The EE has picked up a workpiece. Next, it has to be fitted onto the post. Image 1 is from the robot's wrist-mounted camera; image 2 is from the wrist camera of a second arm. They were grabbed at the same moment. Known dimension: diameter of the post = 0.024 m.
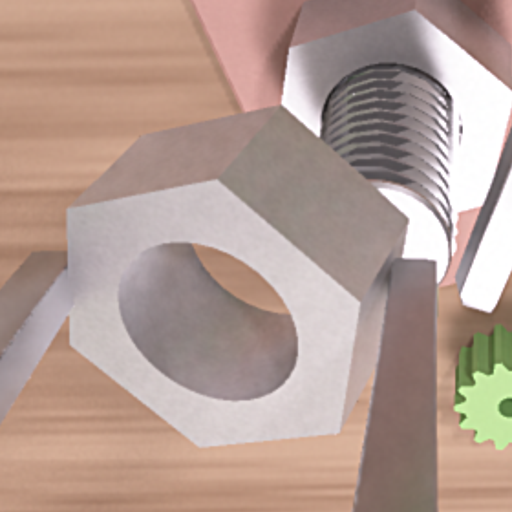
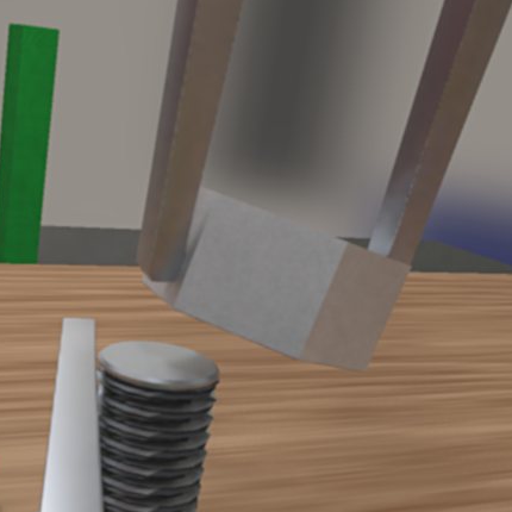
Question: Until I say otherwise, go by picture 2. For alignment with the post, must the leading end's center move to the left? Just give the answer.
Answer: Yes
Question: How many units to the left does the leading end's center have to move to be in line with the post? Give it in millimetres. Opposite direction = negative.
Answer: 15.5
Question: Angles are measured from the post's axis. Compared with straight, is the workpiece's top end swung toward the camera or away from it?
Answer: The top end is swung away from the camera.
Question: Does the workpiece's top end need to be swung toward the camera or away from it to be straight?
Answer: The top end needs to be swung toward the camera.
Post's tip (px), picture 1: (374, 251)
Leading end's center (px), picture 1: (269, 241)
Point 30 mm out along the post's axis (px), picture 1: (357, 376)
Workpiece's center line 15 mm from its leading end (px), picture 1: (225, 301)
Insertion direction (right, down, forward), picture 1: [0.00, -0.59, 0.81]
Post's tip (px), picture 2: (159, 359)
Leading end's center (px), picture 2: (249, 326)
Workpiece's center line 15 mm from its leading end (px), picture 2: (280, 249)
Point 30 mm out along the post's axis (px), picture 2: (182, 200)
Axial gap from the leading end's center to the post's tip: 8.9 mm
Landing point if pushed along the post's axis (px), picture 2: (241, 371)
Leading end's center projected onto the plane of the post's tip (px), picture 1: (277, 208)
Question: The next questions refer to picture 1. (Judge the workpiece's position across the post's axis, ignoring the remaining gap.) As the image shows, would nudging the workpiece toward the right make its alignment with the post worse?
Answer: No
